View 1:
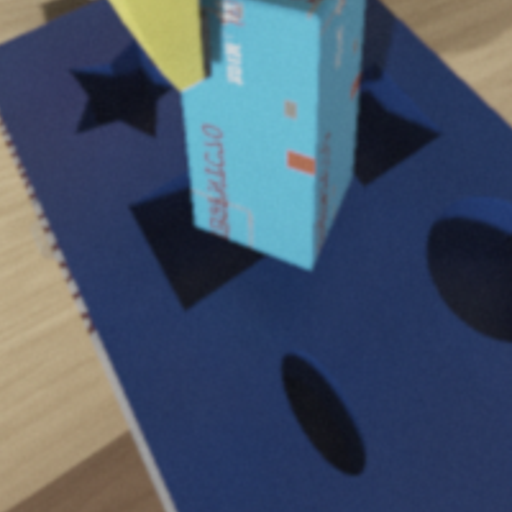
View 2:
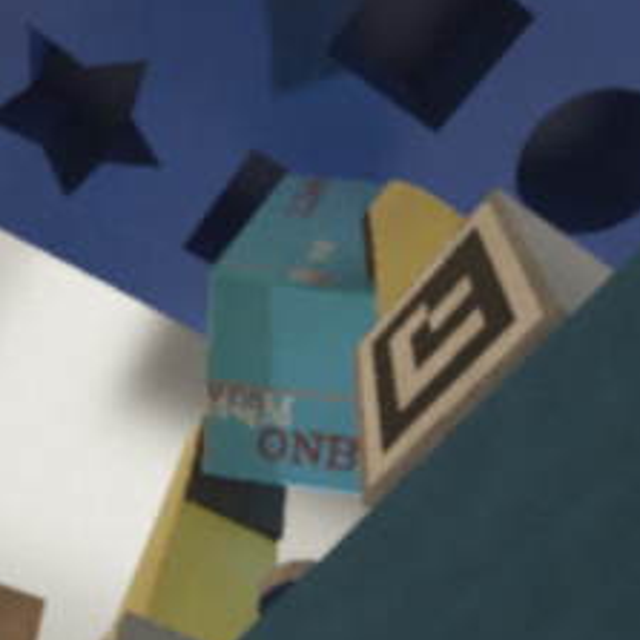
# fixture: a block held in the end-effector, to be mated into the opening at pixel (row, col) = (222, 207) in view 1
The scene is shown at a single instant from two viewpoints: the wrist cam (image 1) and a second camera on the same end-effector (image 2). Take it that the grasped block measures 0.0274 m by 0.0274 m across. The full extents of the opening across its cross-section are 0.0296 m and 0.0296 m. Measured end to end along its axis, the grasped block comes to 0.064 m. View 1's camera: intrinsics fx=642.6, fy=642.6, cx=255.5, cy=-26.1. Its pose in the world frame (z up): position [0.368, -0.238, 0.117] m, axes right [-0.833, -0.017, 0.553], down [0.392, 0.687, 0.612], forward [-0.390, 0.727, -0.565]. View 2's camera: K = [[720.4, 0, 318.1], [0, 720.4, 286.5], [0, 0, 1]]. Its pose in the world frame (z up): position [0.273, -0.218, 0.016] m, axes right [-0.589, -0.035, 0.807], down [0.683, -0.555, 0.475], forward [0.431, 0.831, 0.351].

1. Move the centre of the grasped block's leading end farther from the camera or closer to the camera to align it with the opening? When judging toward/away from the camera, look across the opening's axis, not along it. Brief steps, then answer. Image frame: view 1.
View 1: tip at (276, 201), opening at (207, 222)
View 2: tip at (349, 247), opening at (272, 234)
Let g be the gap along the axis, d the offset away from view 1's camera, and s the offset to the right in view 1
s ≈ 16.7 mm
In view 1 it looks 2.5 mm out along the axis: 0.38 g + 0.92 d - 0.12 s = 2.5
In view 2 it looks 2.0 mm out along the axis: 0.49 g - 0.79 d - 0.37 s = 2.0
Solving: g = 14.8 mm, d = -1.2 mm
Answer: Farther
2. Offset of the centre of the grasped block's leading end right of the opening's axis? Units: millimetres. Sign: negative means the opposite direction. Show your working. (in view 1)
Tip at (276, 201), opening at (207, 222)
Gap along the axis ≈ 14.7 mm
Pushed straight in, it lands at (274, 226)
Its miss has a component of 67.0 px right
Scale that way ≈ 4.01 px/mm
Offset = 67.0 / 4.01 = 16.7 mm
Answer: 16.7
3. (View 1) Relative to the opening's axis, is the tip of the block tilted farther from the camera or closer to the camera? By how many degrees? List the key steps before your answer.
Tip at (276, 201)
50 mm back along its center line: (275, 24)
If it were straight, that would be at (288, 79)
The difference has a component of 61.8 px farther from the camera
At about 4.39 px/mm, that's 61.8 / 4.39 = 14.1 mm
Its back end leans asin(14.1 / 50) = 16° that way, so its tip points closer to the camera
Answer: Closer, 16°
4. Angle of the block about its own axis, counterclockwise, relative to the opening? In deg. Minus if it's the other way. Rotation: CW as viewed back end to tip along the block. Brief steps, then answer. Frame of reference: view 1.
Across its tip, its midline runs from (226, 183) to (330, 220)
Matched to the opening, that would run from (246, 166) to (311, 241)
So it's rolled about 32° counterclockwise
Answer: 32
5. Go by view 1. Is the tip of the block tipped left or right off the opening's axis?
Right
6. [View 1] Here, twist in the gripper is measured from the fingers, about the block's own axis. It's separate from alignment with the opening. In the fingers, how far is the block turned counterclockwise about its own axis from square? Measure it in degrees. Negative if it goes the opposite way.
31
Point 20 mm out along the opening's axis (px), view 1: (204, 187)
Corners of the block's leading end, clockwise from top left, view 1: (250, 147), (348, 179), (309, 268), (200, 225)
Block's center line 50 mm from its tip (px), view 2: (327, 347)
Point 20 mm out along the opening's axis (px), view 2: (270, 283)
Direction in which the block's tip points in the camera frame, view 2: [0.10, -0.33, 0.94]
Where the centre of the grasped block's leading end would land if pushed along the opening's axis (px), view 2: (344, 213)
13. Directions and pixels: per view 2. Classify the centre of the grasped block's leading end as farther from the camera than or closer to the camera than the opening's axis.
Closer
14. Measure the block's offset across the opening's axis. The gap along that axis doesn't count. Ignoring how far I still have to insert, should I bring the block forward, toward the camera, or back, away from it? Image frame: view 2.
I should bring it back.
